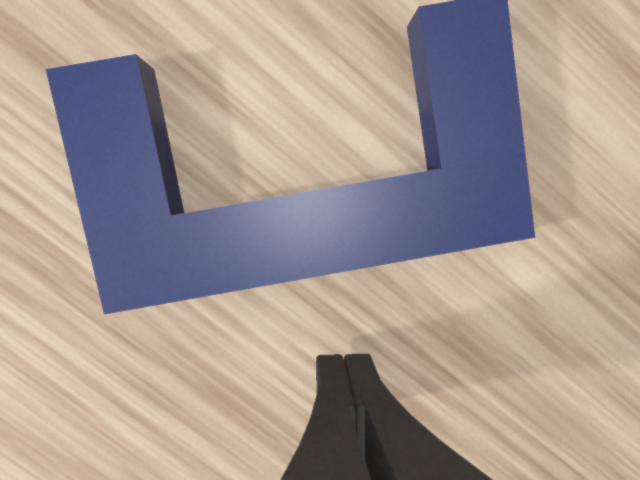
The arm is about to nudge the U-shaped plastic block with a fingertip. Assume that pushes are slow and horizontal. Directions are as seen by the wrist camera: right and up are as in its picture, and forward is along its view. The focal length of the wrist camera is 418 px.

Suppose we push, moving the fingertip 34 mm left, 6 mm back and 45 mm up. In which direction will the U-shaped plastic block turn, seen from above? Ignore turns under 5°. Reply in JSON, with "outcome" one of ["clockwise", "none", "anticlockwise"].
{"outcome": "clockwise"}

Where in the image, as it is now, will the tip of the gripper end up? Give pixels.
[218, 228]

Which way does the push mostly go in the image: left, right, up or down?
up
